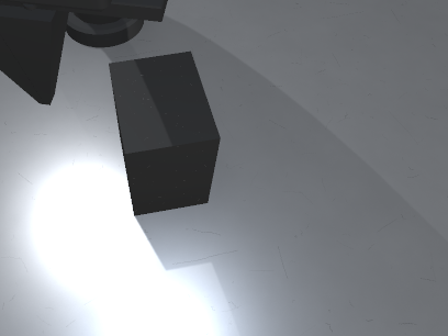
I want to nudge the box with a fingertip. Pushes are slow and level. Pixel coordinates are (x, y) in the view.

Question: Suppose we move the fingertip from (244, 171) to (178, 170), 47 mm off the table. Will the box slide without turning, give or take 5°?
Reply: No.
